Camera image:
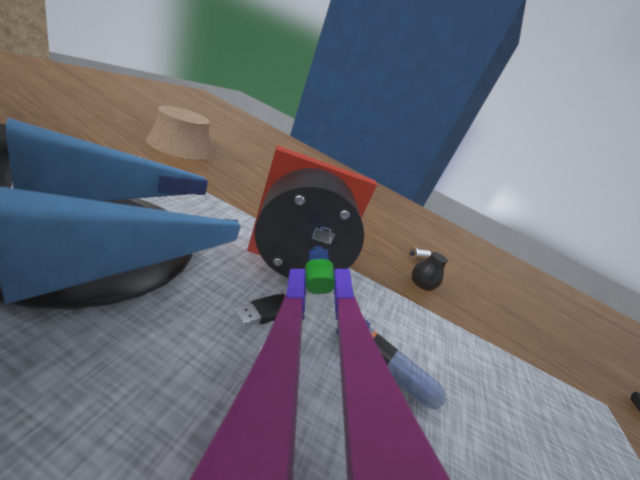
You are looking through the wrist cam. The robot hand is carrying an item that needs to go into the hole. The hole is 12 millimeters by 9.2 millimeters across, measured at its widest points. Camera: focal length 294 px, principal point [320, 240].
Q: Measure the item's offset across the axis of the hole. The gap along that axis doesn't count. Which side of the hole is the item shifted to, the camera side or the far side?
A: The far side, 8 mm.

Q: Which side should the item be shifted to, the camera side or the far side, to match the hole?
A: The camera side, 8 mm.

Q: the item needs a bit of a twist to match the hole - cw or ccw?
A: cw

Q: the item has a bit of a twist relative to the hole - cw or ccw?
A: ccw

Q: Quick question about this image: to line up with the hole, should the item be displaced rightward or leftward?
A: It should be displaced rightward.

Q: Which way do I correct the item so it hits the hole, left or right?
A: right

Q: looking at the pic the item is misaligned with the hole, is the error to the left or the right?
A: to the left
